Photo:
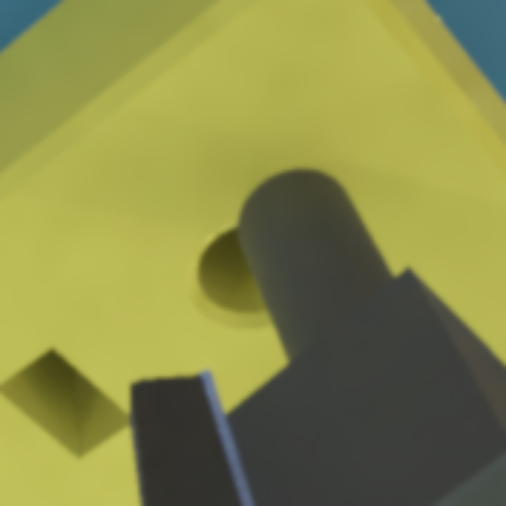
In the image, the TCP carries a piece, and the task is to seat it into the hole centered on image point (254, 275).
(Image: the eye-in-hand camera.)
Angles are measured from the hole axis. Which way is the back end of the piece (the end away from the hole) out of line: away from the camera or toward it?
Toward it
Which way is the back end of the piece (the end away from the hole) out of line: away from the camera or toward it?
Toward it
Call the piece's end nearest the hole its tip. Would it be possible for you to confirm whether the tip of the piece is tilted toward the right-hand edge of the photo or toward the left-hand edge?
It is tilted toward the left-hand edge.
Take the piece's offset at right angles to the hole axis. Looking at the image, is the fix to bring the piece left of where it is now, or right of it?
The fix is to bring it left.
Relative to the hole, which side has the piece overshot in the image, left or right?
Right
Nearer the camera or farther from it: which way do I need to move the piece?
Farther from it.
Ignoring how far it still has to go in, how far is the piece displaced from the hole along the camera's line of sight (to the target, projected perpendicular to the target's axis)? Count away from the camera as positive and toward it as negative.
-9 mm
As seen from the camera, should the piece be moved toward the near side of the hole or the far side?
far
